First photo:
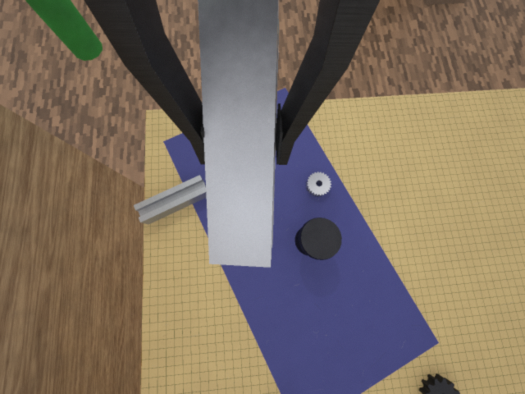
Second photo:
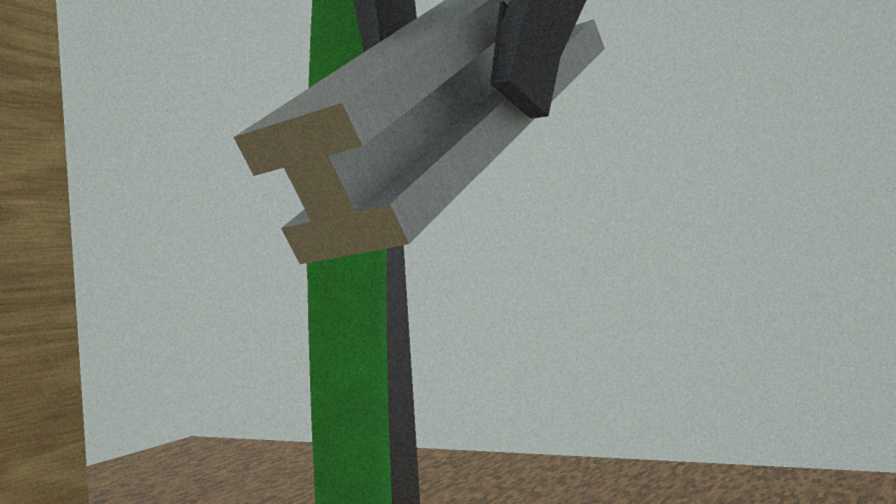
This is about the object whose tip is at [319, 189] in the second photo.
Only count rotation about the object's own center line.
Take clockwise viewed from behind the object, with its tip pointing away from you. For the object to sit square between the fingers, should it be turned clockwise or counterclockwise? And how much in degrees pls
counterclockwise, 6°
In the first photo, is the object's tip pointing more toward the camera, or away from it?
away
